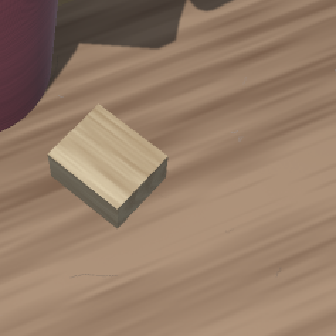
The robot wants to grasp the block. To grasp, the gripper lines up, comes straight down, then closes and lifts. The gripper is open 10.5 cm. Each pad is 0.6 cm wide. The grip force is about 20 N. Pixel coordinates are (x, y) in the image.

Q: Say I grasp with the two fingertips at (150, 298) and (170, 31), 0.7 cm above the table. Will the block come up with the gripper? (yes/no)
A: no
